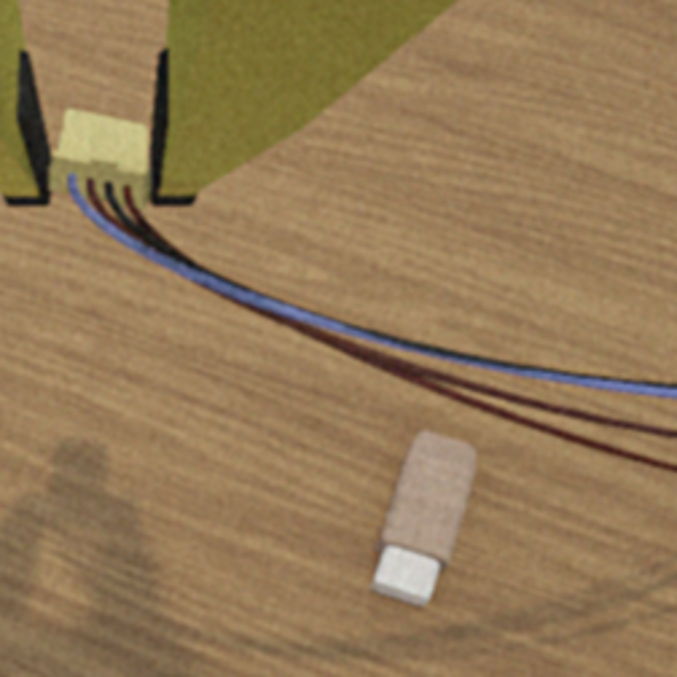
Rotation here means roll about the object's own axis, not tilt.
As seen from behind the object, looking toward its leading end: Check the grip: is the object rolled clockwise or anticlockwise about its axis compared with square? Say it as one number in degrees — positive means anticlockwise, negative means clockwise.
-13
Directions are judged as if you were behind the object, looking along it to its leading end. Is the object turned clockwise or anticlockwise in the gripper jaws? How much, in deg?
13° clockwise
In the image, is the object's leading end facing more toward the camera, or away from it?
away
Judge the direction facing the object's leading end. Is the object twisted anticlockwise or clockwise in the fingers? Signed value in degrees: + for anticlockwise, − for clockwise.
13
